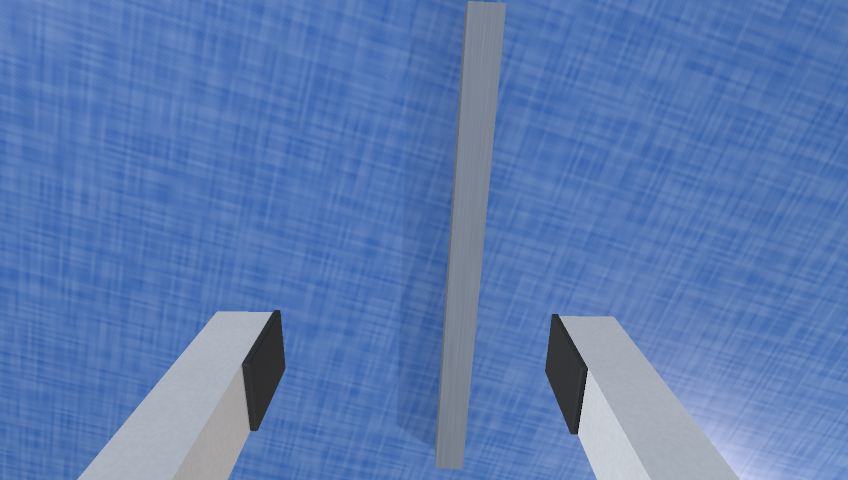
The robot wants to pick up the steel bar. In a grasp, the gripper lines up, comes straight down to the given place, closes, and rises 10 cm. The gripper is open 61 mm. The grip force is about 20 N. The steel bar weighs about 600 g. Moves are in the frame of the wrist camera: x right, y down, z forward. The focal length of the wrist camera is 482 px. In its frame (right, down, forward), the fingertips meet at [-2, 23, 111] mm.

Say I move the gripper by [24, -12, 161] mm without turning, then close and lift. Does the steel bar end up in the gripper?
Yes

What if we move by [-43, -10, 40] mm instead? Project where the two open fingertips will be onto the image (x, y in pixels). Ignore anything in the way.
[185, 280] and [379, 283]

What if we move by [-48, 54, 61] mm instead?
[199, 454] and [370, 456]

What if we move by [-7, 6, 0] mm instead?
[251, 366] and [515, 369]
